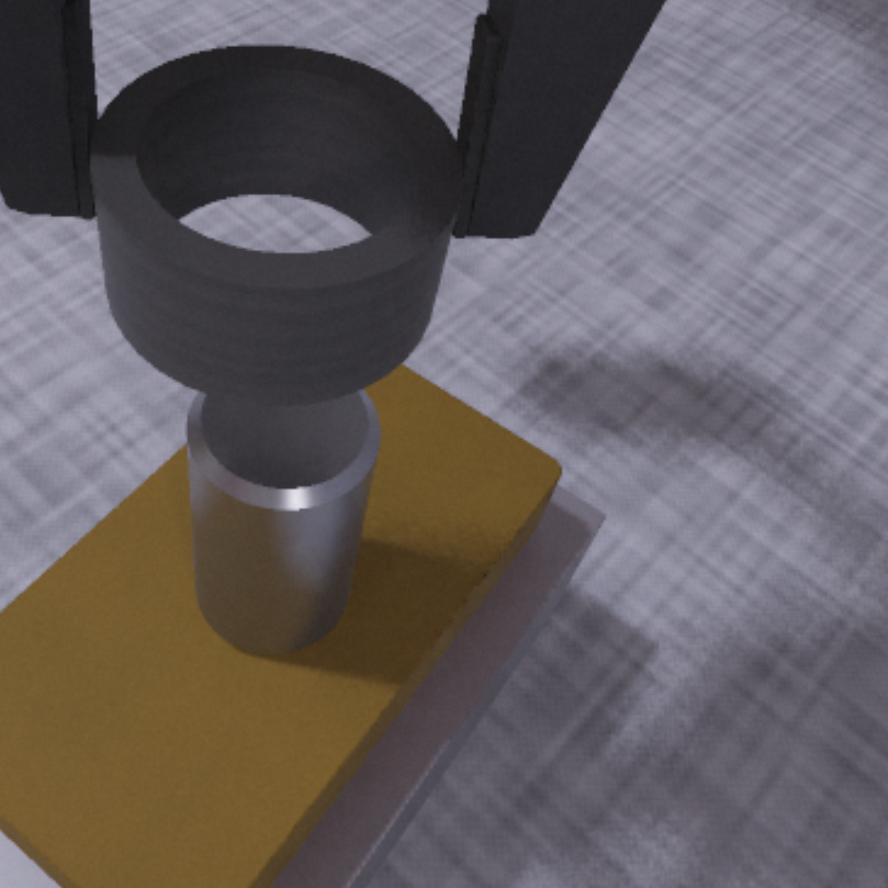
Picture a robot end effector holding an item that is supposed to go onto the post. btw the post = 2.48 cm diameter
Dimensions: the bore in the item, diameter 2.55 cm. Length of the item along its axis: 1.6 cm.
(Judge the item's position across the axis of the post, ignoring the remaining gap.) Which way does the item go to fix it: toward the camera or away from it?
Away from the camera, 3 mm.
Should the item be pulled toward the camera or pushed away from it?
pushed
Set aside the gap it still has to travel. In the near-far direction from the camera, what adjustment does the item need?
Move it farther from the camera.
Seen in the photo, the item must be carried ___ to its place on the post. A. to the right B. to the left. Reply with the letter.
A
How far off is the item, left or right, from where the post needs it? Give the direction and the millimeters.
2 mm left
